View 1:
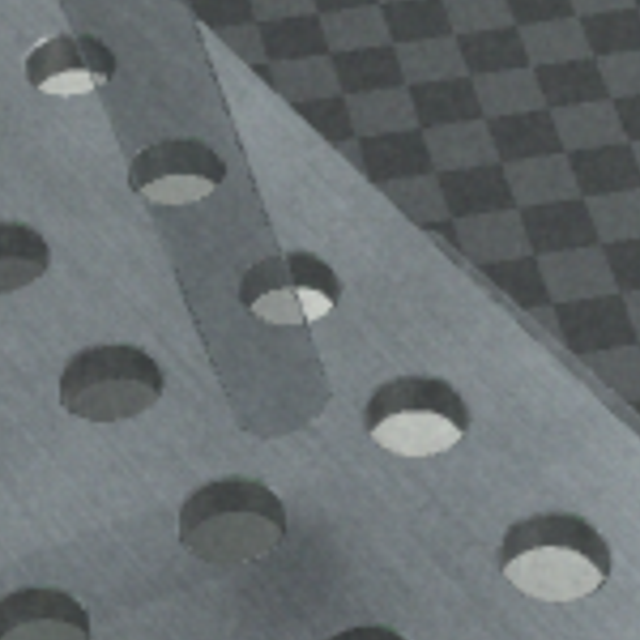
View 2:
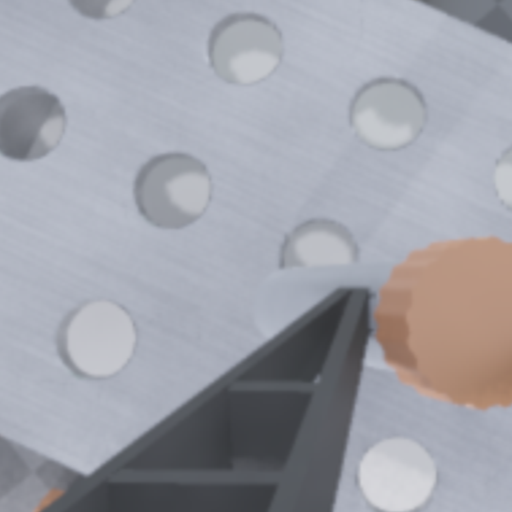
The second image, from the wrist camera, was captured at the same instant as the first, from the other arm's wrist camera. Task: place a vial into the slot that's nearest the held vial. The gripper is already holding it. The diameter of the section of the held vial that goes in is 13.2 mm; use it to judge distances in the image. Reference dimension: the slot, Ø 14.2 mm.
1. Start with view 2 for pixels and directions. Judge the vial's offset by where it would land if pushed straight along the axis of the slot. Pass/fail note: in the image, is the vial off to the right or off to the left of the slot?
Off to the left
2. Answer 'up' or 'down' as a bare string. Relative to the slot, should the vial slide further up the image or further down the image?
up
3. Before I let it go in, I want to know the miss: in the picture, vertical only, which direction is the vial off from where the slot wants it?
Down
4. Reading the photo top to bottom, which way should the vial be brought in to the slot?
Toward the top
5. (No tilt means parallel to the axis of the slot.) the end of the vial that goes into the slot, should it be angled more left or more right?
right
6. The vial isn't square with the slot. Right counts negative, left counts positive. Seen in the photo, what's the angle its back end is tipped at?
-17°
